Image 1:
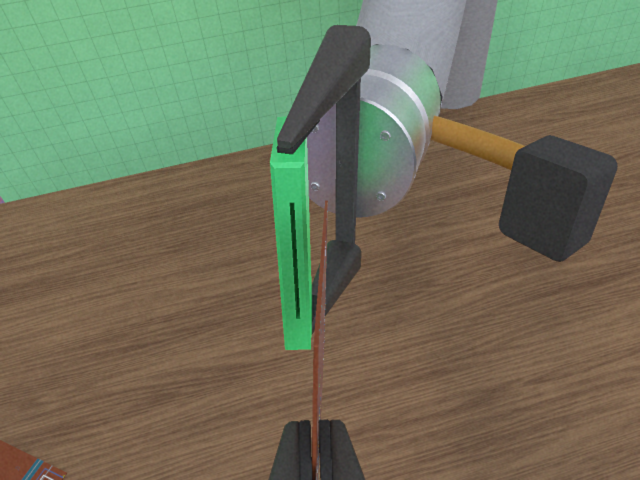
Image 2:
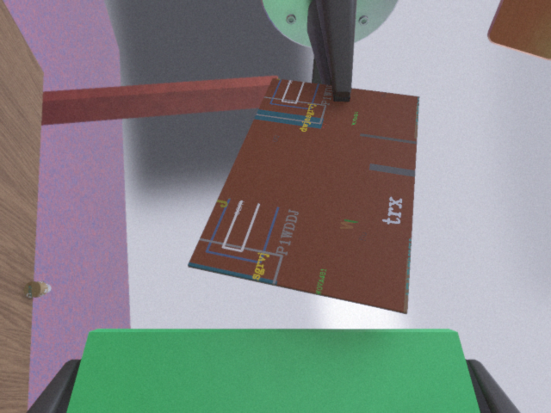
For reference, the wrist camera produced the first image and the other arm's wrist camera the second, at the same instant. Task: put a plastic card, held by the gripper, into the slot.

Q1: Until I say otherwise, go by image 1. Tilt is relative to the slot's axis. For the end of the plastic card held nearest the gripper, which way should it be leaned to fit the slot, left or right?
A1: right
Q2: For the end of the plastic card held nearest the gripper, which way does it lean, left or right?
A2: left
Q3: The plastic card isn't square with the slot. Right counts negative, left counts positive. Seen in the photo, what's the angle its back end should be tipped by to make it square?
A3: -3°
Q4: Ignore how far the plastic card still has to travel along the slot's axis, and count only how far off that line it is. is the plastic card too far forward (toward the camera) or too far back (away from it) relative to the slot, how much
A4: too far forward, 2.4 mm
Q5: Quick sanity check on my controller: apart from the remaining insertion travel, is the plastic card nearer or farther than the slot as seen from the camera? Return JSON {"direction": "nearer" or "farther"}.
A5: {"direction": "nearer"}
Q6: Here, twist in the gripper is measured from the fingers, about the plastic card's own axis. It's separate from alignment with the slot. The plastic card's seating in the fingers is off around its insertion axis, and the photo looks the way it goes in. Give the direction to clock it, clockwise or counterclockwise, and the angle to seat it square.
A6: counterclockwise, 2°
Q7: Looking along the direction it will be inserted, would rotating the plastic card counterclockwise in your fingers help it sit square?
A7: Yes
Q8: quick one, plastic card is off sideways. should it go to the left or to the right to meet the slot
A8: to the left
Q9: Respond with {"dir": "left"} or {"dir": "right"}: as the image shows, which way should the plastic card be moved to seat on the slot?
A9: {"dir": "left"}
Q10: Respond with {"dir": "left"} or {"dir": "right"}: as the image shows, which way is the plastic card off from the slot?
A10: {"dir": "right"}
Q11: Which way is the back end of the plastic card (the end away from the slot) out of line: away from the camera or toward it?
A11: Toward it
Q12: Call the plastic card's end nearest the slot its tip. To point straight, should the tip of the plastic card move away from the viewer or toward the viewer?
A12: toward
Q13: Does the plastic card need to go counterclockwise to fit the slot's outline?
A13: Yes
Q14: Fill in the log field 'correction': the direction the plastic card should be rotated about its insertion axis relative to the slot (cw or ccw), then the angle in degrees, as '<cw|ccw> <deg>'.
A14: ccw 2
